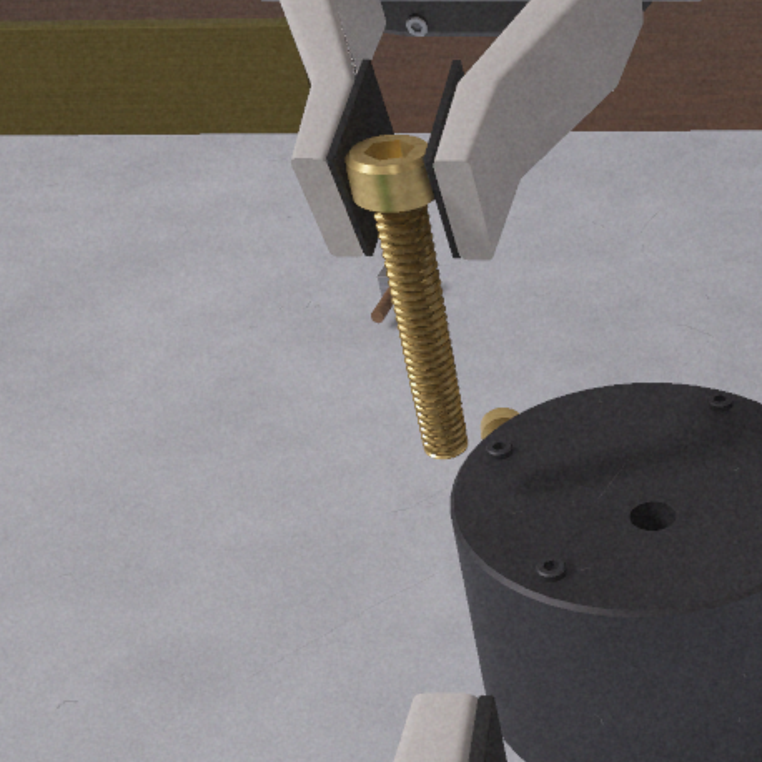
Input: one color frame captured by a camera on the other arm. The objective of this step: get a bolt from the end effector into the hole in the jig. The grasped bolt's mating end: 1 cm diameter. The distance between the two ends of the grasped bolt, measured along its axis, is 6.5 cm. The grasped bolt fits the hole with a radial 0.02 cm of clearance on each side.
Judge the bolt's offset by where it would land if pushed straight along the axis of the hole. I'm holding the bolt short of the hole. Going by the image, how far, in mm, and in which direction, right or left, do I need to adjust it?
43.1 mm, right

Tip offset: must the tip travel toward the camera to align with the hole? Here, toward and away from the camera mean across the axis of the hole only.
Yes

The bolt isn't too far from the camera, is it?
Yes, it is.

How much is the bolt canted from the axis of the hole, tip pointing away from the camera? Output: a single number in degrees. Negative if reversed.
3.7
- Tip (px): (446, 446)
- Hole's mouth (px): (652, 516)
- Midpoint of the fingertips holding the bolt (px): (396, 211)
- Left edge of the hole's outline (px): (629, 518)
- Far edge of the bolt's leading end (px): (446, 433)
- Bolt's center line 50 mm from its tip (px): (404, 229)
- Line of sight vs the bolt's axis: 53.2 degrees
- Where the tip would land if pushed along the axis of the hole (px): (457, 503)
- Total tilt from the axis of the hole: 3.7 degrees
